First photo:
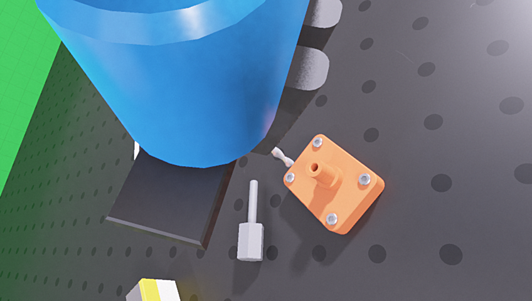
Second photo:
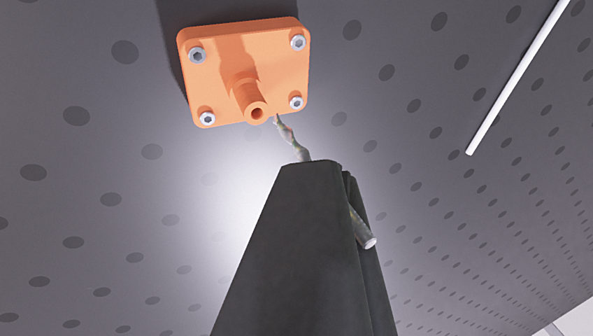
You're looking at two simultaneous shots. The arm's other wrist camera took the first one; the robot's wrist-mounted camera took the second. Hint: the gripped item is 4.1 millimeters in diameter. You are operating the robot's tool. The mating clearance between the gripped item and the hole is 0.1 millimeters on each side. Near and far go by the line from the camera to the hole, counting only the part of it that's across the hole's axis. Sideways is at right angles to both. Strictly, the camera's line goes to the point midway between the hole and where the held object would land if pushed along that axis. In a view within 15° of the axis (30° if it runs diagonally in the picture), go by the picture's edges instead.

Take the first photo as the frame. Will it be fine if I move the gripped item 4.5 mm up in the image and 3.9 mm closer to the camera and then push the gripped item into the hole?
No. Swing the gripped item's back end 7.7 degrees down in the image and 7.3 degrees closer to the camera, pivoting on its leading end. Then make that move, and push it straight in.

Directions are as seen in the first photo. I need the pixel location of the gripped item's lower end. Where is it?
[290, 164]

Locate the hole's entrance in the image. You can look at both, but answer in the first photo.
[313, 167]

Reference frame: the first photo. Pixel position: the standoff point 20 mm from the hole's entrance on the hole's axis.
[291, 154]

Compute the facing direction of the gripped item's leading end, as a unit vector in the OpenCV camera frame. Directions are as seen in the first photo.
[0.61, 0.50, 0.62]

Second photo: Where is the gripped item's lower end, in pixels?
[275, 118]

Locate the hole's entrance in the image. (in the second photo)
[257, 113]

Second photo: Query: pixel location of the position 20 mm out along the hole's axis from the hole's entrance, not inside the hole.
[274, 146]

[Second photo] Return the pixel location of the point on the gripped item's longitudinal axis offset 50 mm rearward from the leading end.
[364, 236]

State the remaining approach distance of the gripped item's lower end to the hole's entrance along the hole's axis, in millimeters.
12.1 mm

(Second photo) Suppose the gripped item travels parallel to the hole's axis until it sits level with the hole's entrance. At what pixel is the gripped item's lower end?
[264, 99]

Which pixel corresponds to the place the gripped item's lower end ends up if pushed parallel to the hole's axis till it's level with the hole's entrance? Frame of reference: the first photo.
[303, 172]

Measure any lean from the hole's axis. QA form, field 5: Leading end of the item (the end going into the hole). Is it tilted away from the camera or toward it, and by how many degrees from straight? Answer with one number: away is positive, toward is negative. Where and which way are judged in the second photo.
-9.2°

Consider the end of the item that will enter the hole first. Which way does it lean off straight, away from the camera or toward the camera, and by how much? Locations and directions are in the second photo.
Toward the camera, 9.2°

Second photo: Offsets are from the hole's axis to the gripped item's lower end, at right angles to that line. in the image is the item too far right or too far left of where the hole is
too far right

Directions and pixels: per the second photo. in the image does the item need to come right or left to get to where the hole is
left
